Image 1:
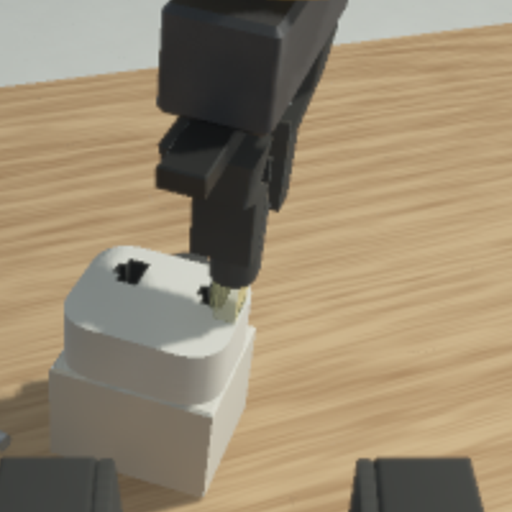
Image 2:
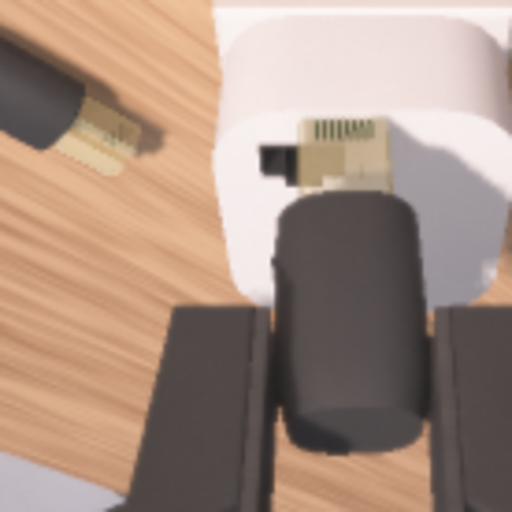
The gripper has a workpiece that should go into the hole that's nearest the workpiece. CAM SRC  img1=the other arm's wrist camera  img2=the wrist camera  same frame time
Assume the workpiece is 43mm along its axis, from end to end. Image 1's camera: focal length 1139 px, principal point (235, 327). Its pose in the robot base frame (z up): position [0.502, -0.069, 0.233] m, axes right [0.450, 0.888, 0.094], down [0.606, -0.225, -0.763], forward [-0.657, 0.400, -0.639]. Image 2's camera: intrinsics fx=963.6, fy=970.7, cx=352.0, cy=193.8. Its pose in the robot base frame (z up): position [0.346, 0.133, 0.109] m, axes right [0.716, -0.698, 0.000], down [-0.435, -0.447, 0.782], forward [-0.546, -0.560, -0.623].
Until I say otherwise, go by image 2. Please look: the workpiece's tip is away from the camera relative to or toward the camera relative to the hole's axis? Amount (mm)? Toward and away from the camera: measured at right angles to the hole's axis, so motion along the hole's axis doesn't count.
toward, 6.2 mm
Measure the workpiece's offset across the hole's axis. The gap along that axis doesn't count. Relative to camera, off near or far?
Near
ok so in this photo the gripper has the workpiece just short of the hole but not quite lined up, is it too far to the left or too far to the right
too far to the right
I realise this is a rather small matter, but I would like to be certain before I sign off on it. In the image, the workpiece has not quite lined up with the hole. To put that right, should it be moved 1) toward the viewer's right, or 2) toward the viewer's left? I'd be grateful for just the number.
2
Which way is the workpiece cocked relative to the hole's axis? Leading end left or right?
left
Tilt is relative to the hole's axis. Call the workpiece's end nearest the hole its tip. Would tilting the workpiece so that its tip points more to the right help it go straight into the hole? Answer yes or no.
yes
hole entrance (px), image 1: (216, 294)
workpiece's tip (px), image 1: (229, 309)
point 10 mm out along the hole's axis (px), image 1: (219, 267)
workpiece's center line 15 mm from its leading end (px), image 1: (234, 270)
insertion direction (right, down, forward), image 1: [-0.09, 0.76, 0.64]
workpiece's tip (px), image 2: (343, 134)
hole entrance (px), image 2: (302, 161)
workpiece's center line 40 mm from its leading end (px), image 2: (354, 406)
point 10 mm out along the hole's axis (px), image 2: (299, 218)
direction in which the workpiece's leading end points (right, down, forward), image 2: [-0.03, -0.77, 0.63]
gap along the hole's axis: 0.4 mm
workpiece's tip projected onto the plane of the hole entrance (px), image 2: (343, 132)
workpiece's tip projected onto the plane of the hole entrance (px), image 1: (229, 310)
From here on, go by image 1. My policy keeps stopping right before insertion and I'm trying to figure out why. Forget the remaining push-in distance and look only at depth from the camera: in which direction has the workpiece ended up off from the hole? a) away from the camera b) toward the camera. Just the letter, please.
b
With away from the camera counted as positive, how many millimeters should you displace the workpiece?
7.1 mm
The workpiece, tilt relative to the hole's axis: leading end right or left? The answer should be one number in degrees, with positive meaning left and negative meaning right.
0
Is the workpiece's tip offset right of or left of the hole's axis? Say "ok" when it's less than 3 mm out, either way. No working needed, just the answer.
right
